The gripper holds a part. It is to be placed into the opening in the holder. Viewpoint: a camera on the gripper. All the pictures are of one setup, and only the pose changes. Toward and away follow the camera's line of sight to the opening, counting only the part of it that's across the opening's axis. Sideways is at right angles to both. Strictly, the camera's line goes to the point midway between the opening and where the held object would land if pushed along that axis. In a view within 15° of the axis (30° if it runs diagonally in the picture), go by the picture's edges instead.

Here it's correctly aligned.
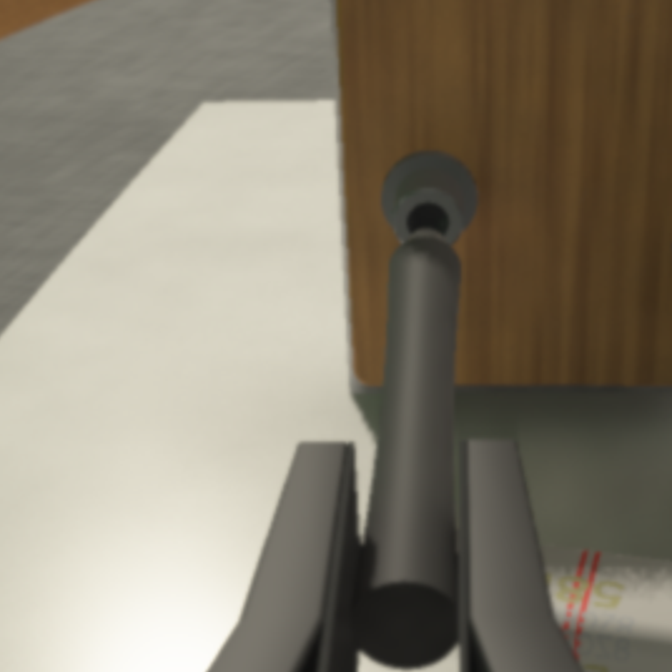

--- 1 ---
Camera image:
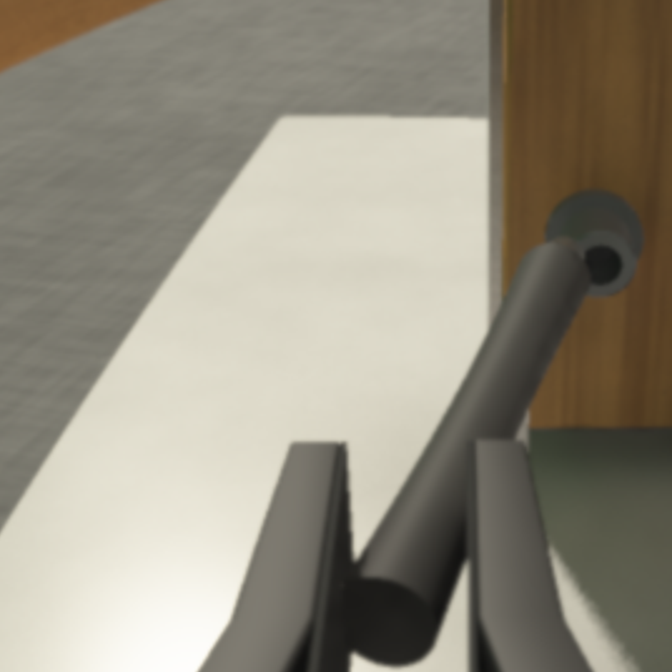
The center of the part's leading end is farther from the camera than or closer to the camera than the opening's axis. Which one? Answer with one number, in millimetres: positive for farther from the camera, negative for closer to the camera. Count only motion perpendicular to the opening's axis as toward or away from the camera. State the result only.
-3.9

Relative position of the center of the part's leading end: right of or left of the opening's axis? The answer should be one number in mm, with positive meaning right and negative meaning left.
-4.4

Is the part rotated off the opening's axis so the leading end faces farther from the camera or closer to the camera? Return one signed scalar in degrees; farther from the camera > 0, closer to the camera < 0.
3.4
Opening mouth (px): (600, 265)

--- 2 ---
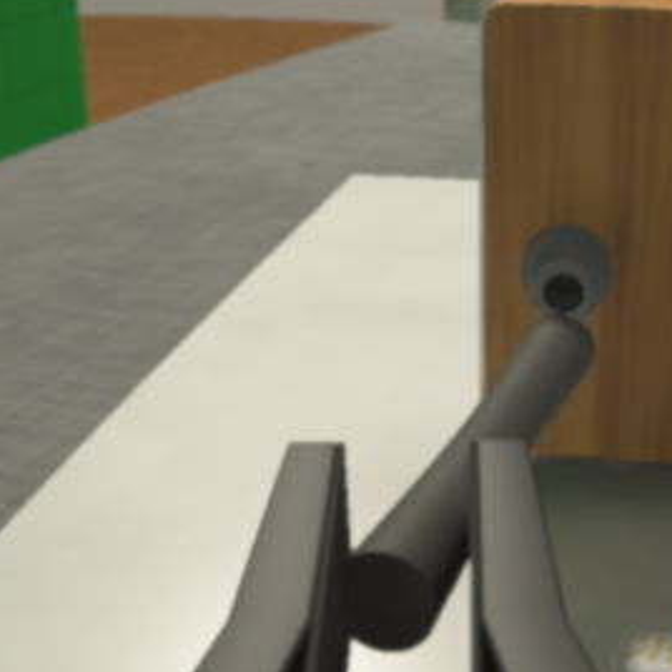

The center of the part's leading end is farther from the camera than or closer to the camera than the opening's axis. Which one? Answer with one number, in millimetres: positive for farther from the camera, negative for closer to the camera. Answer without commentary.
1.0

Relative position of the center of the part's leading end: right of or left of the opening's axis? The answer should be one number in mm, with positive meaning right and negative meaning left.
1.7

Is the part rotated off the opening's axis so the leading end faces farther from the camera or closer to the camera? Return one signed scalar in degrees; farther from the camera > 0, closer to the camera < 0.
4.8
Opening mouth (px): (563, 293)

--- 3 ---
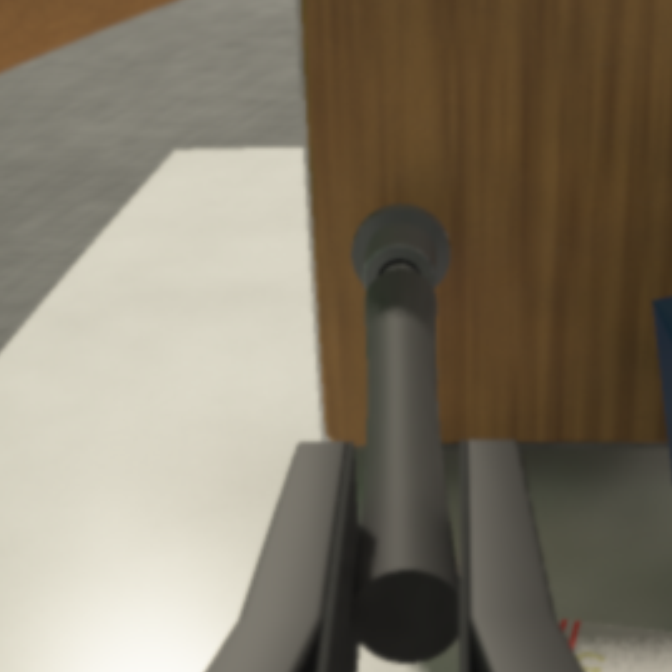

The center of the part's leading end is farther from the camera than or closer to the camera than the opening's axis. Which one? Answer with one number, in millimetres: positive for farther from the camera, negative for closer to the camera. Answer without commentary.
0.2

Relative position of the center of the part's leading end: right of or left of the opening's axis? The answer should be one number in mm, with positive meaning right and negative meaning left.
0.2

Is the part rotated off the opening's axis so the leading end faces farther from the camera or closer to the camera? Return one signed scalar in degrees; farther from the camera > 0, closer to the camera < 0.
2.7
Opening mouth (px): (399, 279)

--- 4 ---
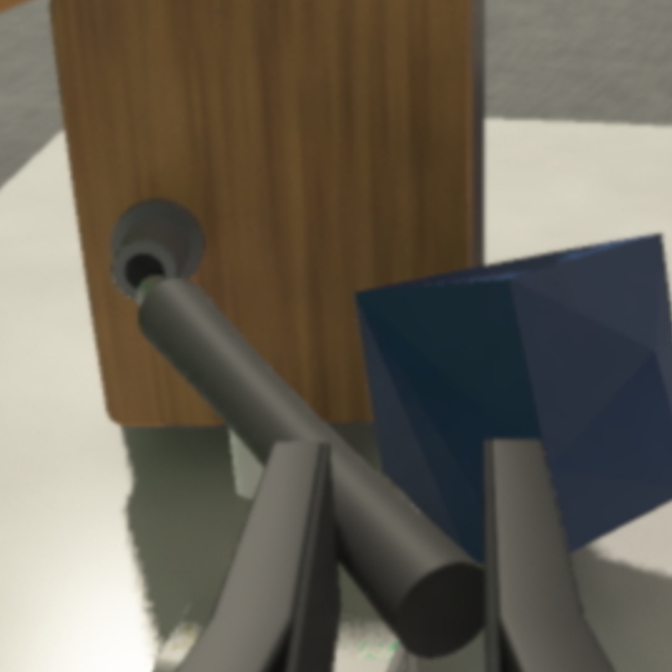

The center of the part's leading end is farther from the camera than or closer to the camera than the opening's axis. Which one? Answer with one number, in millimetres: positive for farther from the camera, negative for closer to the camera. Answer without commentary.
-5.3

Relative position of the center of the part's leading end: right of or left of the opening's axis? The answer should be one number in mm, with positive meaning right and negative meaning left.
2.6

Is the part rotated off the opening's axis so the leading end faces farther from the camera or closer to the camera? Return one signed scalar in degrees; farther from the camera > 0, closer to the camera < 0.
17.0
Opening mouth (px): (144, 272)
